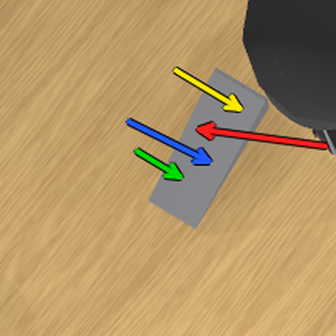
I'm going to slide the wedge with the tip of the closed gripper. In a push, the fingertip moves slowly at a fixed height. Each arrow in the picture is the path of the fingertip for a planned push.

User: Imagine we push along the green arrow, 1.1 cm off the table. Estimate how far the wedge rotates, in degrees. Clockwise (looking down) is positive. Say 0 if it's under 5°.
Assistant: -26
